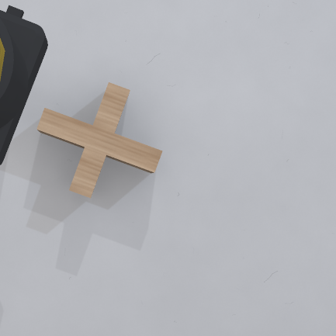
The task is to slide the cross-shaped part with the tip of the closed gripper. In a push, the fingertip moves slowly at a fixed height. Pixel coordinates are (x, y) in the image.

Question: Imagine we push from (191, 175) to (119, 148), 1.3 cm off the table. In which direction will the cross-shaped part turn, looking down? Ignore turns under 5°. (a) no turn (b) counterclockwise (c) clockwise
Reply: a

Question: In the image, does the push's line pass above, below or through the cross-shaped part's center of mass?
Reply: Through it

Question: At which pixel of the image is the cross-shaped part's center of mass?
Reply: (99, 141)

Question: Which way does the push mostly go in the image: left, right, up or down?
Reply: left
